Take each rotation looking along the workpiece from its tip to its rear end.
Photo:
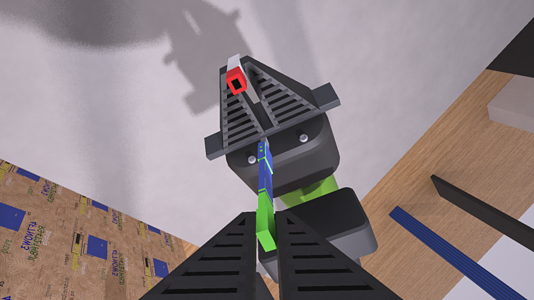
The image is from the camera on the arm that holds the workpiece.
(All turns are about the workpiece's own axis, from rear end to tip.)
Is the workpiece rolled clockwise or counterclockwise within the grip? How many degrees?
Clockwise, 21.1°
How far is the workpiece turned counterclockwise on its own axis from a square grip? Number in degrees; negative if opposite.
-21.1
